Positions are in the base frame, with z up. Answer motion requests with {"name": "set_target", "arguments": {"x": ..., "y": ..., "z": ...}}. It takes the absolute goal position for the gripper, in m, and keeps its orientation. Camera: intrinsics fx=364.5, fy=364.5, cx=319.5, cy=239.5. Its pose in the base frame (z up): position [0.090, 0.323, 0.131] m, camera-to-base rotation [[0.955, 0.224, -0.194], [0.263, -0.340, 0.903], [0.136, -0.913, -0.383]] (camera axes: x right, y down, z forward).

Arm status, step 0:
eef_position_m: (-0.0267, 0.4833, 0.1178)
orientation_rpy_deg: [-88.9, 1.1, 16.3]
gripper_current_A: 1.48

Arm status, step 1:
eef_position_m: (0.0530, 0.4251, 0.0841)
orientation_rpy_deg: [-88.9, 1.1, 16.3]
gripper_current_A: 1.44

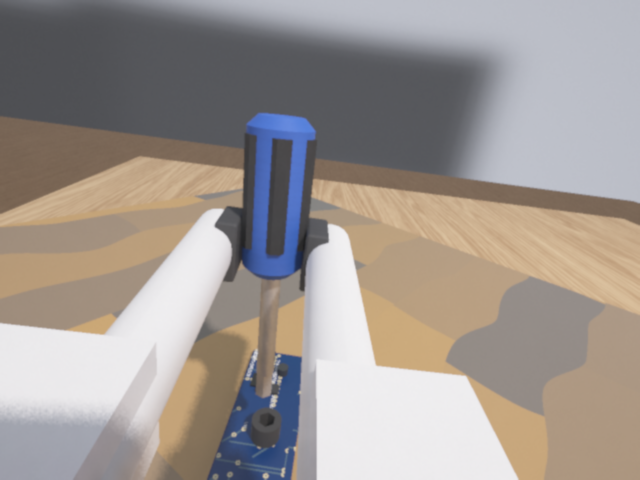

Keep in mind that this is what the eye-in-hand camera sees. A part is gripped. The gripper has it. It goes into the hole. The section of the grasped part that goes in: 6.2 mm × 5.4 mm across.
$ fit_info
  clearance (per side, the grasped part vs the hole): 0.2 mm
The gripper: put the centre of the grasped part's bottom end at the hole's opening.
{"name": "set_target", "arguments": {"x": 0.0553, "y": 0.4255, "z": 0.0709}}

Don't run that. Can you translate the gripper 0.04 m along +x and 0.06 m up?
{"name": "set_target", "arguments": {"x": 0.0930, "y": 0.4251, "z": 0.1441}}

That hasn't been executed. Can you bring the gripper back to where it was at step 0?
{"name": "set_target", "arguments": {"x": -0.0267, "y": 0.4833, "z": 0.1178}}

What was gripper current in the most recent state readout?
1.44 A
